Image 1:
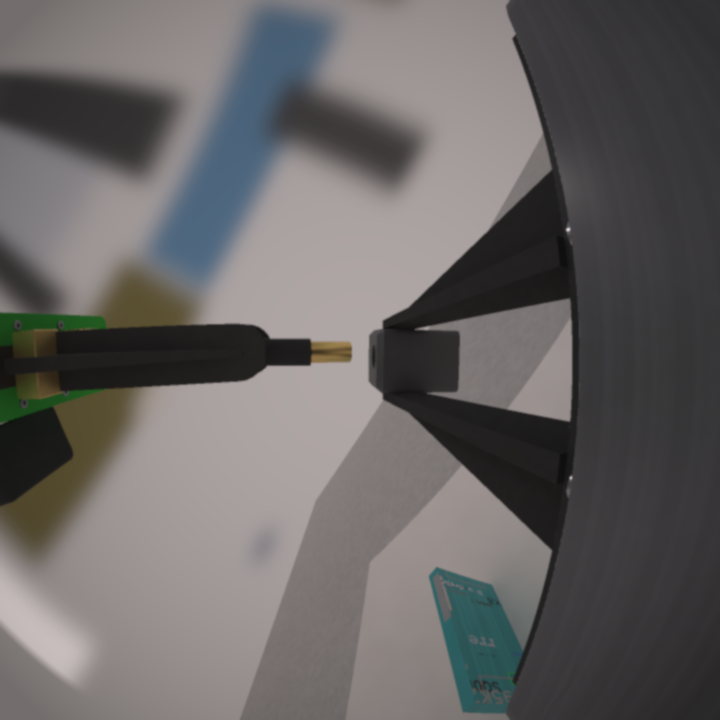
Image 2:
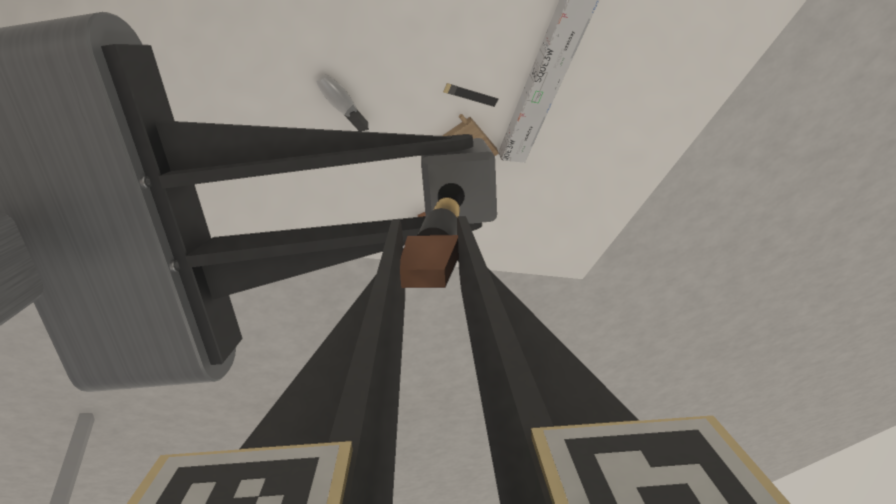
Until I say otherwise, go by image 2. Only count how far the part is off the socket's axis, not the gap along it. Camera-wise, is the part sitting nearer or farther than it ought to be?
farther
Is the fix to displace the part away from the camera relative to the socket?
No
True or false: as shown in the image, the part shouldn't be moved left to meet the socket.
True
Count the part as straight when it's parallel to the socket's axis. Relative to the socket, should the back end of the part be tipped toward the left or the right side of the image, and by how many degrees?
Toward the right side, 8.4 degrees
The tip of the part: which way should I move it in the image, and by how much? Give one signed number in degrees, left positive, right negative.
8.4°
